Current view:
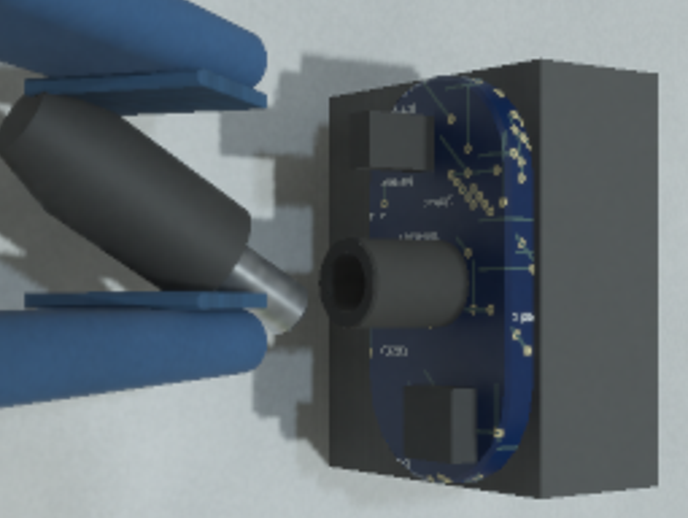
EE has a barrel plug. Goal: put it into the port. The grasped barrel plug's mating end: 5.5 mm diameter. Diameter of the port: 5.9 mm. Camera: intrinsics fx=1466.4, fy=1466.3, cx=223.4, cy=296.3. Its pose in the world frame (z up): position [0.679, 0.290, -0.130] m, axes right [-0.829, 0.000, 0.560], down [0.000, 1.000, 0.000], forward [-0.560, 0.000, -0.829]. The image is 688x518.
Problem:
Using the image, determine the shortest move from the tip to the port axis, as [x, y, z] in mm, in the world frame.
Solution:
[0.0, -3.0, 3.5]

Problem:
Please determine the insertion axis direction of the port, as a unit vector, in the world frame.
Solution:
[-1.00, 0.00, 0.00]

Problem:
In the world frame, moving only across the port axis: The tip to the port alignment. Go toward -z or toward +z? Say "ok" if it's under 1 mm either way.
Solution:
+z
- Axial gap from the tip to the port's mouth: 3.7 mm

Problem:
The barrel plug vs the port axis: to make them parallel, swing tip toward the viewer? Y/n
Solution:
No

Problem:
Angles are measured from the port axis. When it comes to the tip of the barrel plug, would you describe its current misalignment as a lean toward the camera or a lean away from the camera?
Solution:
Toward
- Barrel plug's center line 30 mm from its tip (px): [53, 143]
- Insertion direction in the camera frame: [0.83, 0.00, 0.56]
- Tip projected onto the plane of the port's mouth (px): [323, 313]

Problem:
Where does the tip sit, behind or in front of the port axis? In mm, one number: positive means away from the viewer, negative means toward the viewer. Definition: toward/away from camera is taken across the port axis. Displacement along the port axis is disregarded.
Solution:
3.5
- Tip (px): [294, 314]
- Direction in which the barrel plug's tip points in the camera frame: [0.73, 0.51, 0.46]

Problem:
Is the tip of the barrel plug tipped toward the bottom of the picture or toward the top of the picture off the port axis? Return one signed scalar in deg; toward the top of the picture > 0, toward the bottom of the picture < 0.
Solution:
-31

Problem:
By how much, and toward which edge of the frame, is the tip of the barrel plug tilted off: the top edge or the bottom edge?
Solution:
31° toward the bottom edge
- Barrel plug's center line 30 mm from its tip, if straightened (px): [15, 316]

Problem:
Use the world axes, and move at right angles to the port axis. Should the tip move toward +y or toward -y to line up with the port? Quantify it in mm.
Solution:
-y, 3.0 mm
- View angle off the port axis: 51°
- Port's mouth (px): [346, 283]
